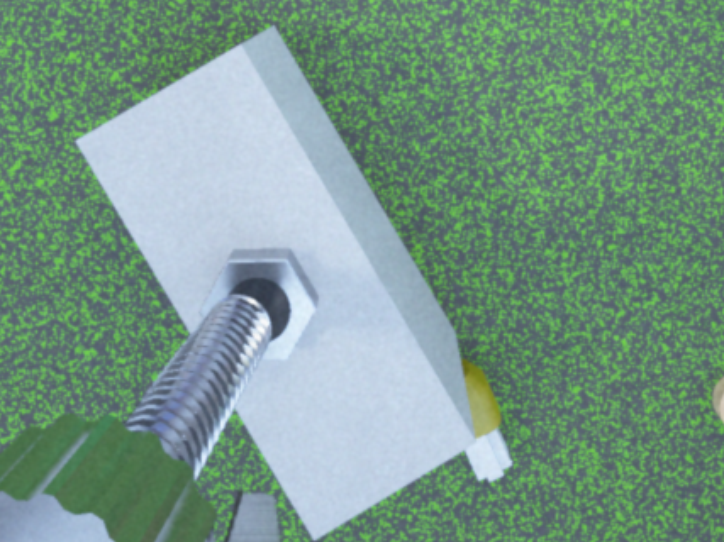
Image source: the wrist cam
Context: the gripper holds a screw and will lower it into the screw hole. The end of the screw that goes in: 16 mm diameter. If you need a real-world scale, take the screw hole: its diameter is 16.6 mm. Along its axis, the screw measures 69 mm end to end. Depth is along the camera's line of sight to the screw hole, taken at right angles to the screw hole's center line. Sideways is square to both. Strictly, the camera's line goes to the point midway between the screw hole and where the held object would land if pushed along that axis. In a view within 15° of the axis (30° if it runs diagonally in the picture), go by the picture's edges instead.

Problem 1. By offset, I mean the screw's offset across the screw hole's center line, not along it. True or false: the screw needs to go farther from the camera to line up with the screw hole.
True
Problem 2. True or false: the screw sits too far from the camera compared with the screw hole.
False
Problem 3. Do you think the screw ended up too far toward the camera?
Yes
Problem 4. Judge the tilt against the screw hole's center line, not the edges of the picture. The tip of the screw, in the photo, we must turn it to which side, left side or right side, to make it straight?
left
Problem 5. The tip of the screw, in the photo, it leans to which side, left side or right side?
right
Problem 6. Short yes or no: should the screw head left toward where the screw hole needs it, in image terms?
No
